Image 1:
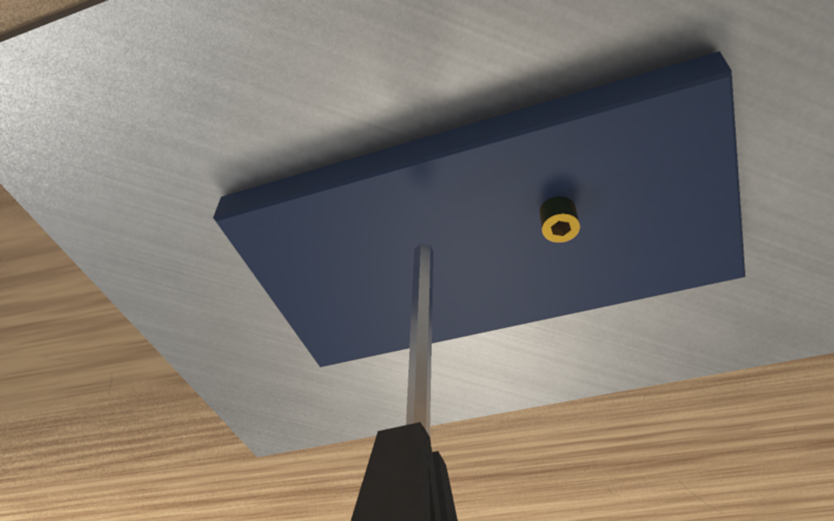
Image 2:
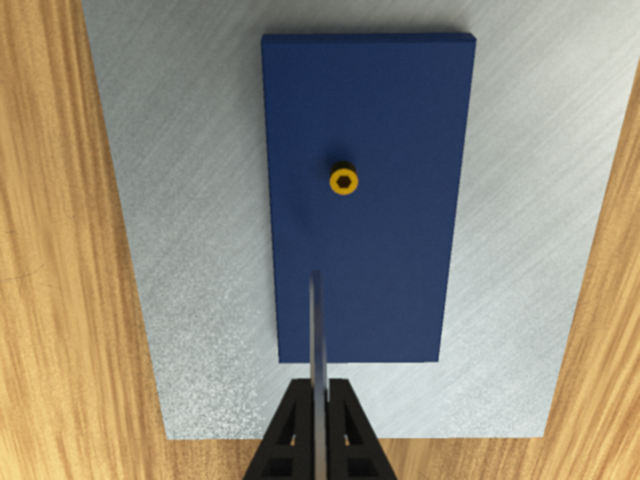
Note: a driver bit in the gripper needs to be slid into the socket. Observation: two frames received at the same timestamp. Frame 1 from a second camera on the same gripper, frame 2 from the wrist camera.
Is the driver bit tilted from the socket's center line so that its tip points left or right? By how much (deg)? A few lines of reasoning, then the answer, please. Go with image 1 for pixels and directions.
Tip at (424, 249)
30 mm back along its center line: (419, 389)
If it were straight, that would be at (419, 387)
The difference has a component of 0.6 px left
At about 6.82 px/mm, that's 0.6 / 6.82 = 0.1 mm
Its back end leans asin(0.1 / 30) = 0° that way
Answer: 0°
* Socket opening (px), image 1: (560, 228)
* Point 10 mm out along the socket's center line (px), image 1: (568, 267)
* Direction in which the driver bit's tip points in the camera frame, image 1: [0.03, -0.69, 0.72]
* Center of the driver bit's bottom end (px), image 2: (316, 274)
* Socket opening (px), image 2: (343, 181)
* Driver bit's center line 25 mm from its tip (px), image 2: (317, 339)
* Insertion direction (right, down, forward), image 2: [0.00, -0.51, 0.86]
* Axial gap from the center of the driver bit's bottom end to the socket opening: 4.4 mm
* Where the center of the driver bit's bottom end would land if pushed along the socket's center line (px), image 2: (316, 264)
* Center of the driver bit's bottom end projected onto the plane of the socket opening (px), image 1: (424, 232)

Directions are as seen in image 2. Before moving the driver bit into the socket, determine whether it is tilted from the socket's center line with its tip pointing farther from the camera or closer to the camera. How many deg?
0°

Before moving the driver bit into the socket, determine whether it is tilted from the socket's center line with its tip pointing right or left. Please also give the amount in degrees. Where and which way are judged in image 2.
1° left

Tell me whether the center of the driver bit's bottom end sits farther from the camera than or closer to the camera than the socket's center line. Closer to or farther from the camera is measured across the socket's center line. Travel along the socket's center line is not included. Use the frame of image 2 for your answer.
Farther

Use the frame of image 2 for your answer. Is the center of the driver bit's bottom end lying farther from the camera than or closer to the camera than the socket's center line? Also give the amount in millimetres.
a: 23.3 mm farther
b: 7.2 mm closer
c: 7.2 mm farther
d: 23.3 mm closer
a
